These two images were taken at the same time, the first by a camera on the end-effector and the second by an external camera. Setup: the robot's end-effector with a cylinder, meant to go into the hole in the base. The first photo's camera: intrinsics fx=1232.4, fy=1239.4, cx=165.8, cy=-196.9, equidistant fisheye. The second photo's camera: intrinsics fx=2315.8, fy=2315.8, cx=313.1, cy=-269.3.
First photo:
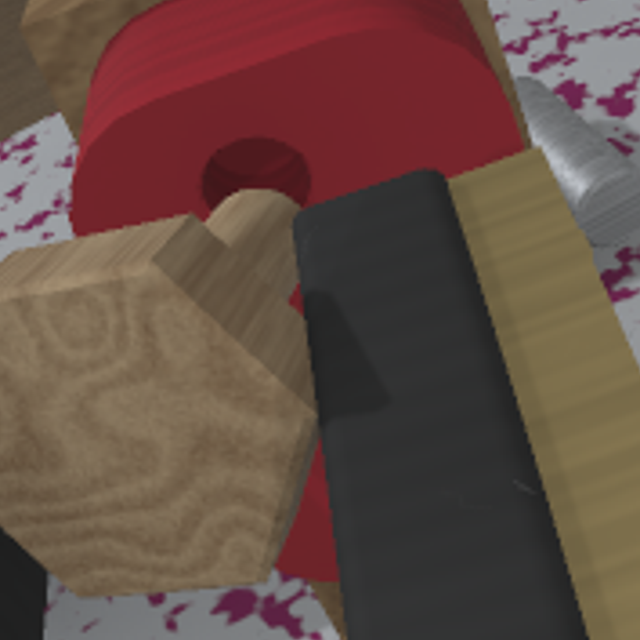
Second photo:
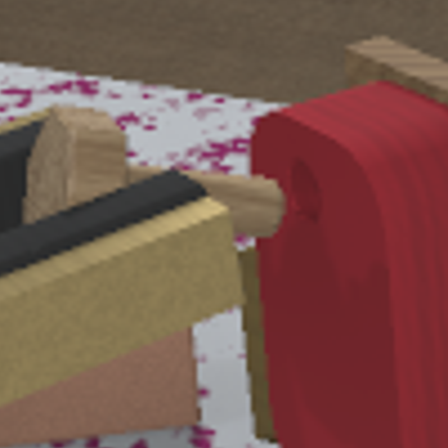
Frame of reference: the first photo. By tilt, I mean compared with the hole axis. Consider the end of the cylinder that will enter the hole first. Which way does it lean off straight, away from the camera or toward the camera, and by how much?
Away from the camera, 14.3°
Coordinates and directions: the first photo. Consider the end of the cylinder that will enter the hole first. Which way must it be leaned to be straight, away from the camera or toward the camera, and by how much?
Toward the camera, 14.3°
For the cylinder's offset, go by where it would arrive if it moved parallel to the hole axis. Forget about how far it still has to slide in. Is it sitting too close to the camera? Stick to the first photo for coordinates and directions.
No
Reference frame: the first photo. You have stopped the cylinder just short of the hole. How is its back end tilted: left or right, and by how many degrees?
Left, 15.3°
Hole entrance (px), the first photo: (256, 187)
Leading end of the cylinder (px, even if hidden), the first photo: (264, 234)
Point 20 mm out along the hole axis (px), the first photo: (267, 357)
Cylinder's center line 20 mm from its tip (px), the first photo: (180, 351)
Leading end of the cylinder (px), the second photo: (275, 209)
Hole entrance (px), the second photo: (304, 191)
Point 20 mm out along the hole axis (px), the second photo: (172, 231)
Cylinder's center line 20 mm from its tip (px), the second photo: (133, 194)
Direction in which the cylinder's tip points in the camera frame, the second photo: [0.91, 0.17, 0.37]
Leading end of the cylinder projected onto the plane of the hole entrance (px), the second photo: (304, 200)
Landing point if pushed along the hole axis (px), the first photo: (262, 200)
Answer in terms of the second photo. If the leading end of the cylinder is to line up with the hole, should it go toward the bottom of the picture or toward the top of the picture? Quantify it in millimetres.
1.1 mm up
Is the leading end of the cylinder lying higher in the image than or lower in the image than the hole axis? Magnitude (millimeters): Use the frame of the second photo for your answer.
1.1 mm lower
